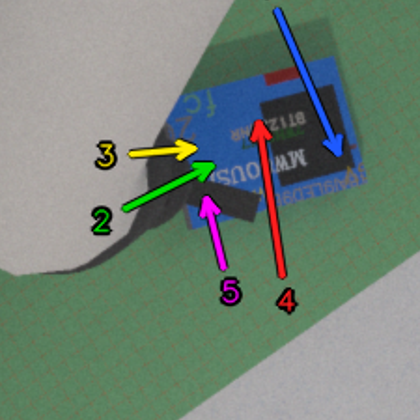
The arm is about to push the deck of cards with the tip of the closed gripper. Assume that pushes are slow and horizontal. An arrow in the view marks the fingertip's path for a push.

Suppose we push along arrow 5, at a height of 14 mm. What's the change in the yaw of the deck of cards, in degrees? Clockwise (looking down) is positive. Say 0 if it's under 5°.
18
